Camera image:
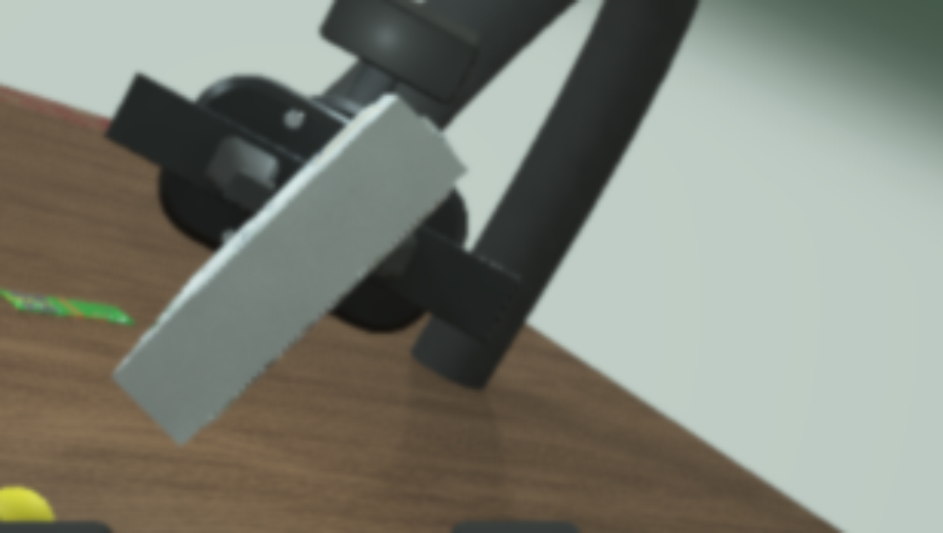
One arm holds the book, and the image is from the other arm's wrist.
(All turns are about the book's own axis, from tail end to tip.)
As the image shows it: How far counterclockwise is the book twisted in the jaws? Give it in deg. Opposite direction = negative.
-17
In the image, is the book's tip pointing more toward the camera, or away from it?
toward
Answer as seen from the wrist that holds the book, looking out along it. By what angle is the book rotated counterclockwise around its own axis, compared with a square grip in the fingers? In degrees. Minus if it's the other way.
17
